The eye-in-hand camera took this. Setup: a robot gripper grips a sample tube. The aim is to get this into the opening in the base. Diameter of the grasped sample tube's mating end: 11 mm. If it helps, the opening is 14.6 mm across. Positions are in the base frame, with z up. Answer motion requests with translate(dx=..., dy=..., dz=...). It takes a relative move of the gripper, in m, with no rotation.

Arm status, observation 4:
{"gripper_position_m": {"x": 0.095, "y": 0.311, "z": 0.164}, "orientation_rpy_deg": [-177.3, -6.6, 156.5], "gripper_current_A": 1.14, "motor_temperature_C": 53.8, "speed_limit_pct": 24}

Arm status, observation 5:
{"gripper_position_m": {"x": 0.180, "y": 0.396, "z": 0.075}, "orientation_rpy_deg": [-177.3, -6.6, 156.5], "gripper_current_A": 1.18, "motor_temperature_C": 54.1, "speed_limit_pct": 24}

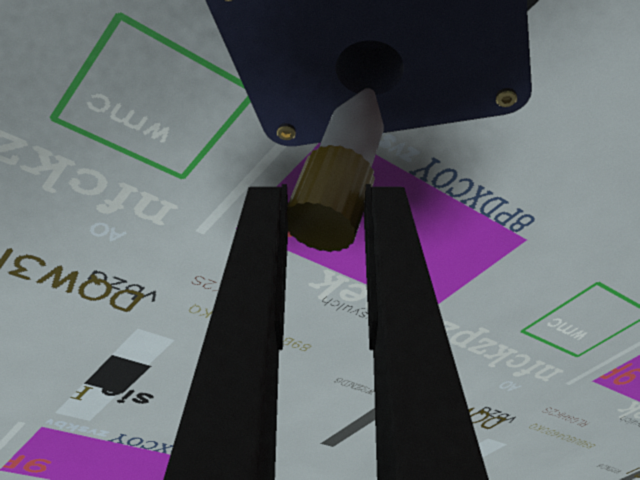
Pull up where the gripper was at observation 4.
{"x": 0.095, "y": 0.311, "z": 0.164}
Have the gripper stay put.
translate(dx=0.000, dy=0.000, dz=0.000)
